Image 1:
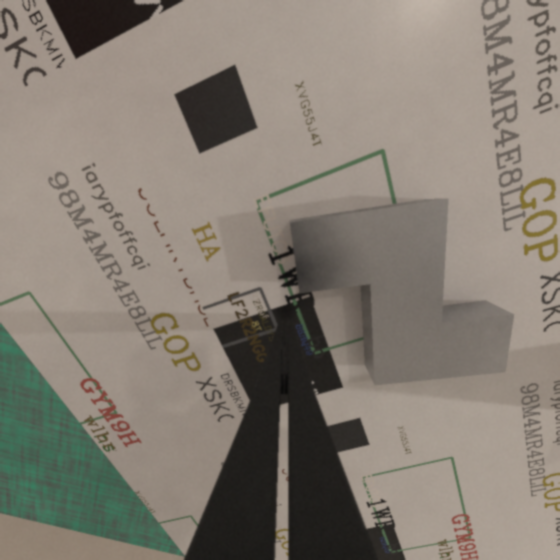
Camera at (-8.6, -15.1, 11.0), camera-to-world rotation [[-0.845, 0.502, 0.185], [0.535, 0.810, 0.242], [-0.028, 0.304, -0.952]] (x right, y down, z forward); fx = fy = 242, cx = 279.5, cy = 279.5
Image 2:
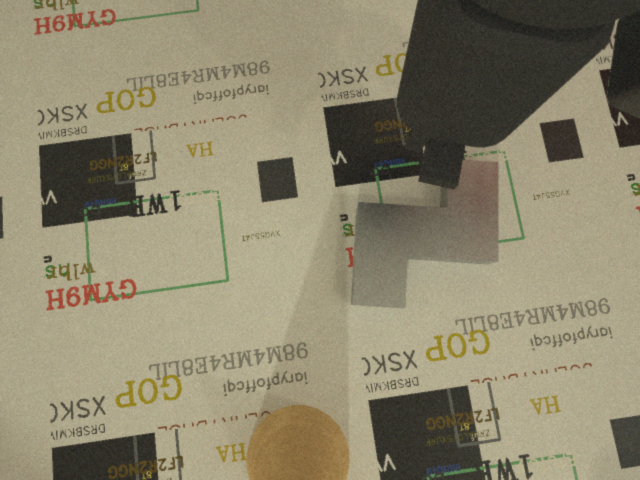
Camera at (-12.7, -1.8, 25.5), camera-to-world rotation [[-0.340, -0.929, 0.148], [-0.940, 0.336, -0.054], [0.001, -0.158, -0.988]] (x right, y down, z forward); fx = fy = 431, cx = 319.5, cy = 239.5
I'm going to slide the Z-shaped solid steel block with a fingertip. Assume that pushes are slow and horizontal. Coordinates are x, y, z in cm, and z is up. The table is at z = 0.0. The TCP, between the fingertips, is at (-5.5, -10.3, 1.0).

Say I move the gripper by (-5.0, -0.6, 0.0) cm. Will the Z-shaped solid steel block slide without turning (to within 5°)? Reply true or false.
false

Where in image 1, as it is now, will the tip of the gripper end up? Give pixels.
(378, 264)

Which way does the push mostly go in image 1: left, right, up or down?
right
